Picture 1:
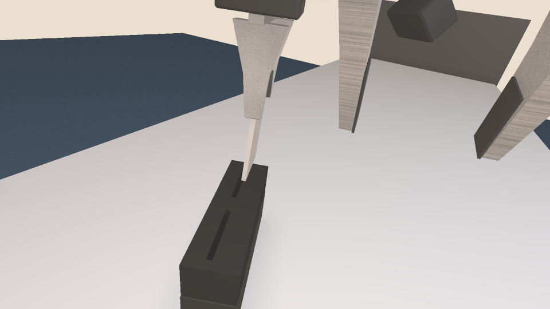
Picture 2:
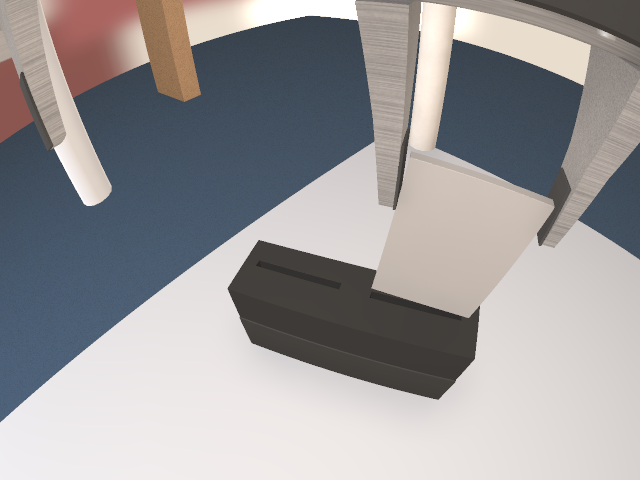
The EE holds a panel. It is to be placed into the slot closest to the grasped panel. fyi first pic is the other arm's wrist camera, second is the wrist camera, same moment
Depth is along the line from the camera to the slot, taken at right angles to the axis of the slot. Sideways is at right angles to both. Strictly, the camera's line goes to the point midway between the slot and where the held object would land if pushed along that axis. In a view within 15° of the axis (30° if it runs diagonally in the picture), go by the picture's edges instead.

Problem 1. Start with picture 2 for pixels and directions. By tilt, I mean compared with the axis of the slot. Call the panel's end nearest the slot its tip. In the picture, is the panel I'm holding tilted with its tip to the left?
Yes
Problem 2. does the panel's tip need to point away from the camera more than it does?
no
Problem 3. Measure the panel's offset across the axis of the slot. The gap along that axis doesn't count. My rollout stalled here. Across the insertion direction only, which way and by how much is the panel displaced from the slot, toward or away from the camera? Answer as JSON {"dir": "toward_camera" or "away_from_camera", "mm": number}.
{"dir": "toward_camera", "mm": 8}
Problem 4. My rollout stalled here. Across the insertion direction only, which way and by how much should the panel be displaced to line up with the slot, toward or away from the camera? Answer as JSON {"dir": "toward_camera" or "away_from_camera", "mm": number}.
{"dir": "away_from_camera", "mm": 8}
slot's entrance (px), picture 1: [240, 181]
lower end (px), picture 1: [248, 168]
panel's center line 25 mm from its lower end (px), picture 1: [252, 146]
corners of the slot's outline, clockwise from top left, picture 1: [243, 167], [247, 167], [236, 197], [231, 196]
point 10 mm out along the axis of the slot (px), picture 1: [240, 173]
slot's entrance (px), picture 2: [416, 306]
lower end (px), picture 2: [421, 300]
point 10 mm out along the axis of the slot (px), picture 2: [420, 296]
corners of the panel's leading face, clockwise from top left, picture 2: [373, 282], [469, 311], [468, 318], [371, 288]
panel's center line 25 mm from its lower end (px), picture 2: [436, 275]
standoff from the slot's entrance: 18 mm
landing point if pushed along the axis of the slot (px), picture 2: [415, 317]
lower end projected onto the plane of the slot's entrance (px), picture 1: [247, 182]
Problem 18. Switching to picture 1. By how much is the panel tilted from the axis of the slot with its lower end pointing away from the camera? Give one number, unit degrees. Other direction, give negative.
-4.9
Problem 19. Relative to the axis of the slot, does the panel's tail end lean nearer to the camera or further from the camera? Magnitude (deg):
4.9 degrees further
